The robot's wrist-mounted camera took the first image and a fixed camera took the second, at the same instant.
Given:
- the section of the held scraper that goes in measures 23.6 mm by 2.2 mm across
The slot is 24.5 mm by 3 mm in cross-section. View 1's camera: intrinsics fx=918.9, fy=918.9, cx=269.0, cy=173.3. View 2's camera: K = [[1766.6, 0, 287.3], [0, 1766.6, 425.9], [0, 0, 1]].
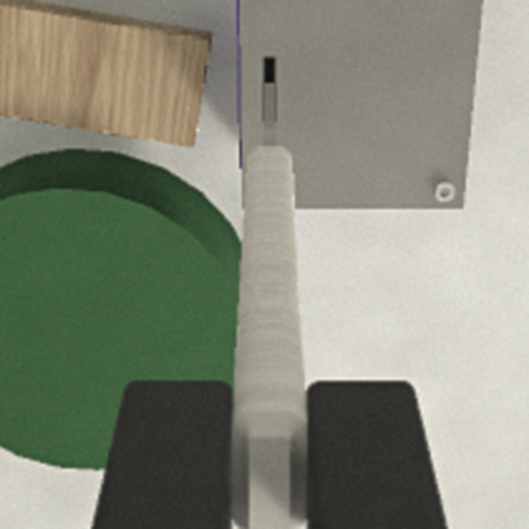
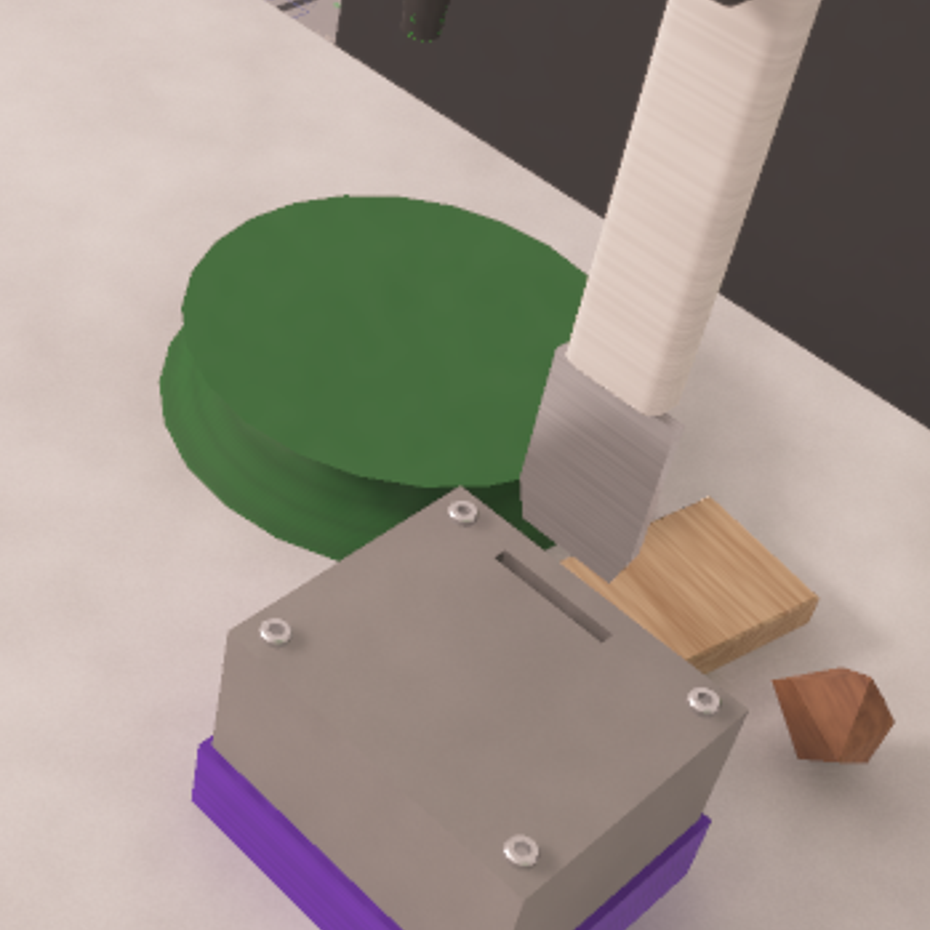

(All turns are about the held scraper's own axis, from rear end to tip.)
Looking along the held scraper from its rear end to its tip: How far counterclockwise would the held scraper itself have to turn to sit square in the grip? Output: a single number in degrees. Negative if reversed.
0
